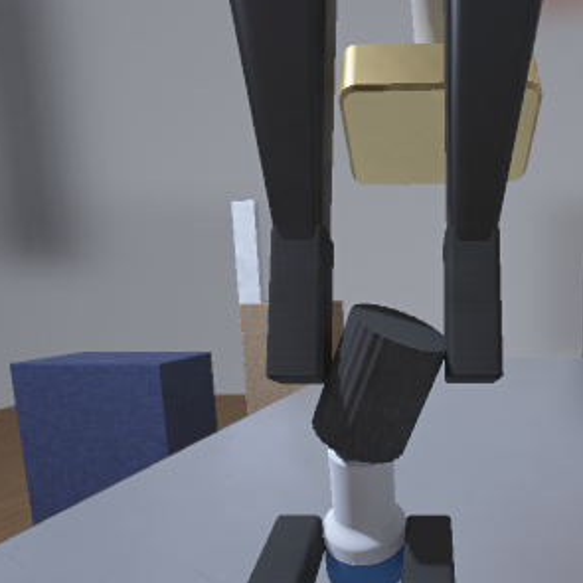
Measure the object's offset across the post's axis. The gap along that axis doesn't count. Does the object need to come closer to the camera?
No.
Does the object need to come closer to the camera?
No.
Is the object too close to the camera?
Yes.
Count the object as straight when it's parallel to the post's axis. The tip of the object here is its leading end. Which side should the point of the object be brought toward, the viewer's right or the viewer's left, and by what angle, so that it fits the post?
The viewer's right, 21°
